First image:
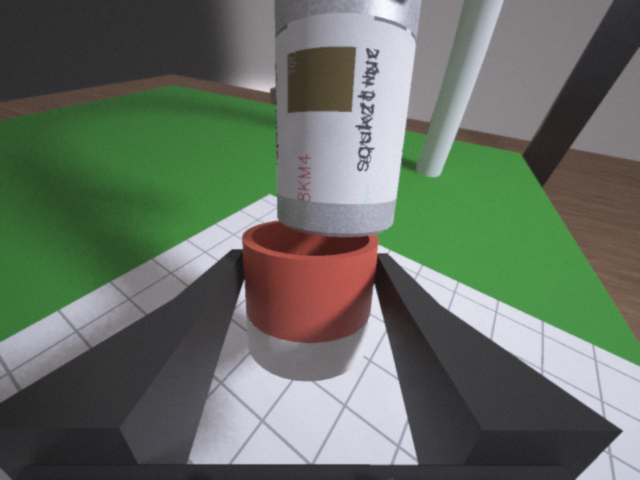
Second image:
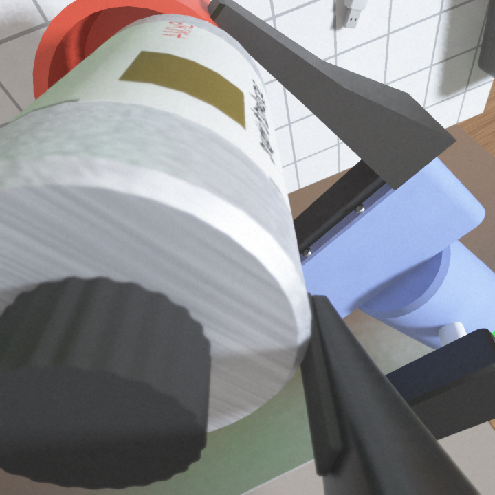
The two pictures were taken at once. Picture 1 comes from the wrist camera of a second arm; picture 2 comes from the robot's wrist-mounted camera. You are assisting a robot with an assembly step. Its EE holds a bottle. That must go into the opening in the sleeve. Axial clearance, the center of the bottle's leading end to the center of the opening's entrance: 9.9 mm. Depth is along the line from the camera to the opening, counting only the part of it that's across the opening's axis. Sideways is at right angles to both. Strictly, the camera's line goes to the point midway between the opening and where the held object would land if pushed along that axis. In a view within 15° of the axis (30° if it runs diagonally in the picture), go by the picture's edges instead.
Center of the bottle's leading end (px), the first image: [334, 221]
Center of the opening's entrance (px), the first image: [311, 234]
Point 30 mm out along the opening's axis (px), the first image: [312, 176]
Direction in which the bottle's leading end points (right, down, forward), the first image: [-0.04, 0.95, 0.31]
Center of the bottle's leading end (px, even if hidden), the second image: [181, 113]
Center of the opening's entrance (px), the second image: [143, 111]
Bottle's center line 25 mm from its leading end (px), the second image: [171, 147]
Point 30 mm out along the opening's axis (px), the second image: [124, 149]
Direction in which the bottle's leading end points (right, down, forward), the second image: [-0.02, -0.62, 0.79]
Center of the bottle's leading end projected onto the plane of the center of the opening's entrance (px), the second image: [184, 103]
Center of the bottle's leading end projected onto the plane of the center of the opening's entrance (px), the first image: [333, 240]

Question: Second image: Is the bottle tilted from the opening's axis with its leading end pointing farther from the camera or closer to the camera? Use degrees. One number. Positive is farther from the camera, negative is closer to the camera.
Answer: 0.0

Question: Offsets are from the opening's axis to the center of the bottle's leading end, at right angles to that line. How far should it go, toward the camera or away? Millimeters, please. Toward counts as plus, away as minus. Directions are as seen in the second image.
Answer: -9 mm

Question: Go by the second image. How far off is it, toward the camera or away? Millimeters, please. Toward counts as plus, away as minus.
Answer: +9 mm

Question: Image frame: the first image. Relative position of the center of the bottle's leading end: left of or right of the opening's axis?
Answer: Right
